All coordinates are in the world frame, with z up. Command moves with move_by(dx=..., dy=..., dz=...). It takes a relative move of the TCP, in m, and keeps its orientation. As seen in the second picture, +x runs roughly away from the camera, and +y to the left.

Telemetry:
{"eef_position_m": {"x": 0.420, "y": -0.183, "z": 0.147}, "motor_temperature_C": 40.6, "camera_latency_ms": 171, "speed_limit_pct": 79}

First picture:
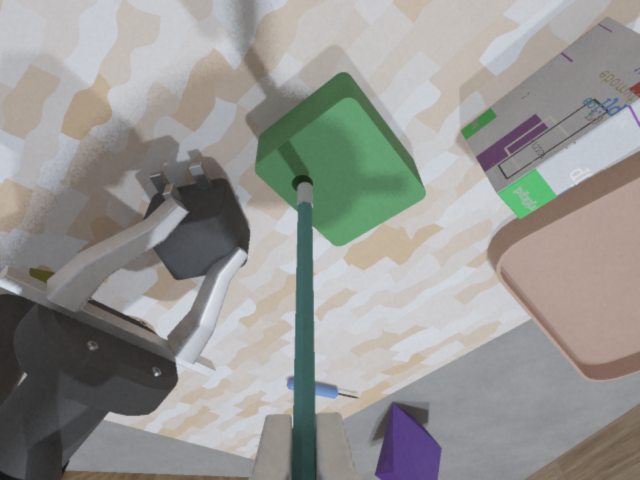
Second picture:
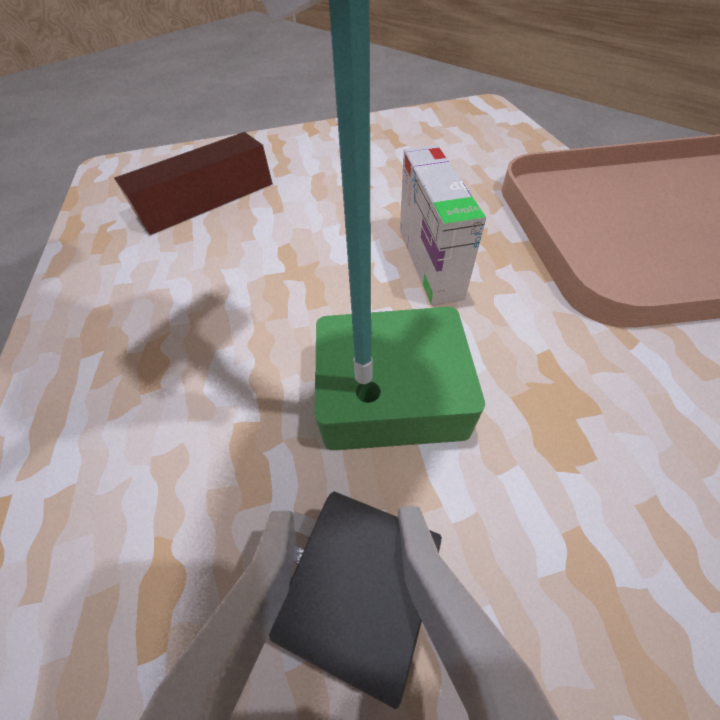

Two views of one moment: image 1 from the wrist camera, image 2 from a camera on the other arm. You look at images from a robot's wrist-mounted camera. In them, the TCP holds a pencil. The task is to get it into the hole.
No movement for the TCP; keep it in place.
move_by(dx=0.000, dy=0.000, dz=0.000)

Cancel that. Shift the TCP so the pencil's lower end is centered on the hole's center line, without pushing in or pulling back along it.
move_by(dx=-0.003, dy=-0.001, dz=0.000)
